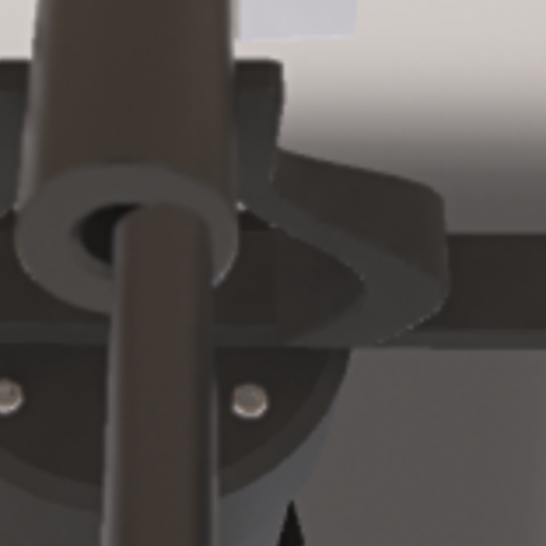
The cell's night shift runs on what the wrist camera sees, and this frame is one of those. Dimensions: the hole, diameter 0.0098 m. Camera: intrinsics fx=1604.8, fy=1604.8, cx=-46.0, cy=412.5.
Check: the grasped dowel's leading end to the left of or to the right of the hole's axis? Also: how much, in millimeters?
3.7 mm right
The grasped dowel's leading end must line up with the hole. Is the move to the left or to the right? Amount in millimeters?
3.7 mm left
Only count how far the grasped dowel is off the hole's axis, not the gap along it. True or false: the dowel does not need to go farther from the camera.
False
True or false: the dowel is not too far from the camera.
True
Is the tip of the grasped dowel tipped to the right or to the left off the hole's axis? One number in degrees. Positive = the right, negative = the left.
0
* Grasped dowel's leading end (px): (163, 227)
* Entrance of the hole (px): (125, 243)
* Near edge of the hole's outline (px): (125, 210)
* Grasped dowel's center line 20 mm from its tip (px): (161, 392)
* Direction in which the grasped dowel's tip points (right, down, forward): [0.09, -0.80, 0.60]
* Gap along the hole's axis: 7.3 mm
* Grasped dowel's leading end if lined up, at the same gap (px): (123, 296)
